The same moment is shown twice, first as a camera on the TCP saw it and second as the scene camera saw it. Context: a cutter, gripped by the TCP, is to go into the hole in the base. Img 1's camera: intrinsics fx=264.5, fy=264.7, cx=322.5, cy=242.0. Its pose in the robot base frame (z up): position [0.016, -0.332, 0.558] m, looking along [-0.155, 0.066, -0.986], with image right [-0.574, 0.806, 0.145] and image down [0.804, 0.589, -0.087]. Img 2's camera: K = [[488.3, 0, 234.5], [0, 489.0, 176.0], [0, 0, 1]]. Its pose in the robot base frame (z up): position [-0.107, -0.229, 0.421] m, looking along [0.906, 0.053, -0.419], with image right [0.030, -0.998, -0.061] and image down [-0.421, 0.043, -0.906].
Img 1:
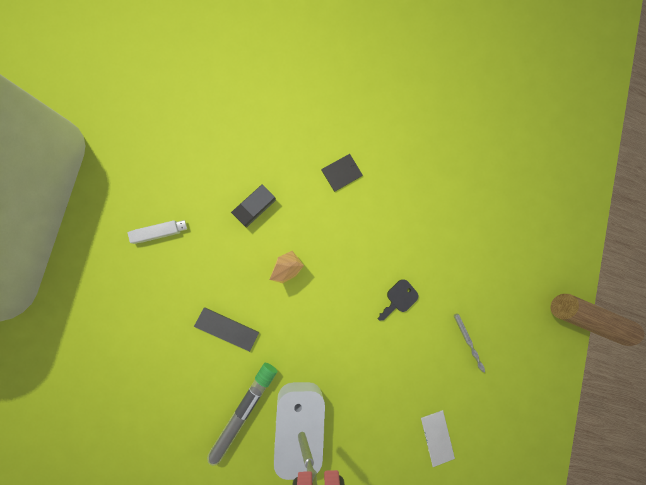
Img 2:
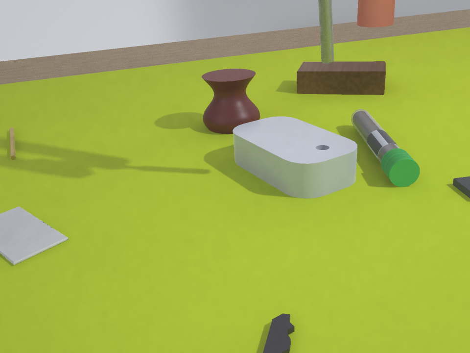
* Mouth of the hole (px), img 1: (298, 407)
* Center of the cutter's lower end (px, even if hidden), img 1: (301, 435)
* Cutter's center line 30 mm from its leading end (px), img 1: (310, 469)
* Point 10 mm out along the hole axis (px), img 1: (298, 414)
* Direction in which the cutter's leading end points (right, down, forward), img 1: [-0.24, 0.10, 0.96]
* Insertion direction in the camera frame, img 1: [-0.14, 0.09, 0.99]
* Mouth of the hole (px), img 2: (322, 147)
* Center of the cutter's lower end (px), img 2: (327, 61)
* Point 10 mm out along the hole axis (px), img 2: (322, 126)
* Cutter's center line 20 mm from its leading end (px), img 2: (325, 12)
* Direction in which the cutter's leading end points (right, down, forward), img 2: [0.14, 0.87, 0.48]
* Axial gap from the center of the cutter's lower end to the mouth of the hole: 38.9 mm
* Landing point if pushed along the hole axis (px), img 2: (326, 149)
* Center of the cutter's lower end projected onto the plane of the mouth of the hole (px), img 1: (298, 404)
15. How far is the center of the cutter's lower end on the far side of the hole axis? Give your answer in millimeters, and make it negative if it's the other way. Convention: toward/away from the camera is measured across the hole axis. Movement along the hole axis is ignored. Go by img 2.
-2.0
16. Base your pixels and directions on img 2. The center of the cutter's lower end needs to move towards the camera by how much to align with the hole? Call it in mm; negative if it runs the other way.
-2.0
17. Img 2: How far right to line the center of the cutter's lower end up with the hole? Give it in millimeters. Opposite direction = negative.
-1.7
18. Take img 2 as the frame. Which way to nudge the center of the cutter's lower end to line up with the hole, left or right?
Left
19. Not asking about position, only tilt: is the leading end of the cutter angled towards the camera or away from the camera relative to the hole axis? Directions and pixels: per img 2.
Away
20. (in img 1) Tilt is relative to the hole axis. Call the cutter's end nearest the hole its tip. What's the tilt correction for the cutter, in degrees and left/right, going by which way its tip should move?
6° right
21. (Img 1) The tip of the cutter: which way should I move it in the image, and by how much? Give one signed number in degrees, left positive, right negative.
-6°
